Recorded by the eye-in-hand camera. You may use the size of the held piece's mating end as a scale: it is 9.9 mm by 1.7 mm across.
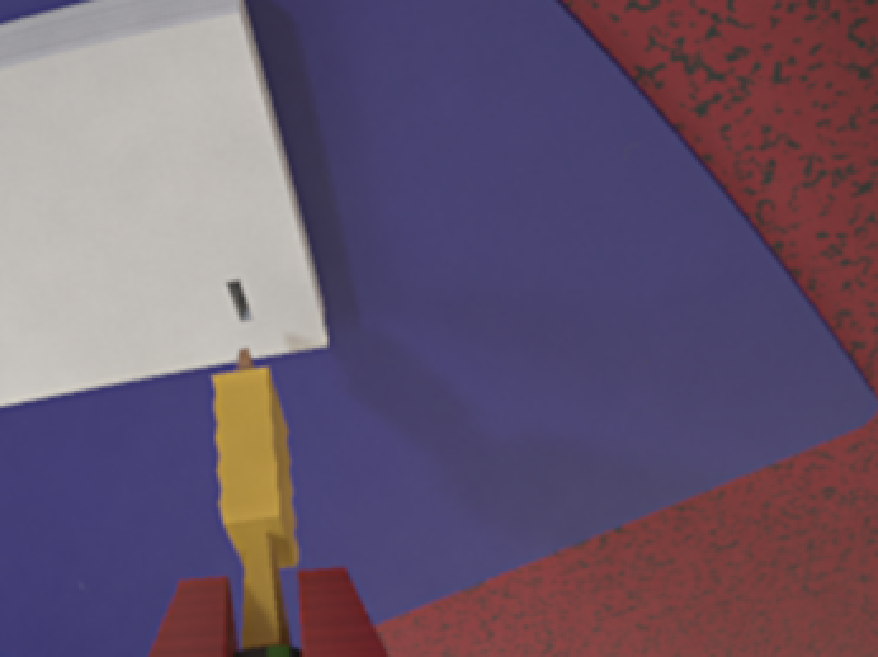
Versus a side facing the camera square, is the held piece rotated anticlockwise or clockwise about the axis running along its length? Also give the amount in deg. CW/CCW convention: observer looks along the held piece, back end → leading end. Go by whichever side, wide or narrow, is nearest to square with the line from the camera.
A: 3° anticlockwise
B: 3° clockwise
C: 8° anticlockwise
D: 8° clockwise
C
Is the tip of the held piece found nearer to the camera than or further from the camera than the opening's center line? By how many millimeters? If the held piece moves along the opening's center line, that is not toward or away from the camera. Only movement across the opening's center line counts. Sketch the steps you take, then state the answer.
Leading end at (248, 362), opening at (240, 301)
Gap along the axis ≈ 9.0 mm
Pushed straight in, it lands at (244, 313)
Its miss has a component of 12.7 px further from the camera
Scale that way ≈ 4.07 px/mm
Offset = 12.7 / 4.07 = 3.1 mm
Answer: 3.1 mm further
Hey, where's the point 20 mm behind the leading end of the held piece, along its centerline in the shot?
(257, 481)
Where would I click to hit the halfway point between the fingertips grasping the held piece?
(267, 613)
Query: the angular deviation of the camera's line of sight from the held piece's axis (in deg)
56
